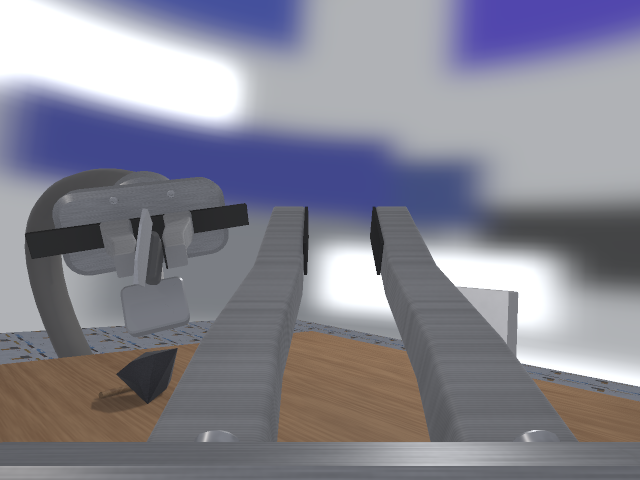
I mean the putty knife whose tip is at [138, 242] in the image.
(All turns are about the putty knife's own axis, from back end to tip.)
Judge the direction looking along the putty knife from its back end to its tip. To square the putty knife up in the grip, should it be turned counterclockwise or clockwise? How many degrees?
Clockwise, 16°
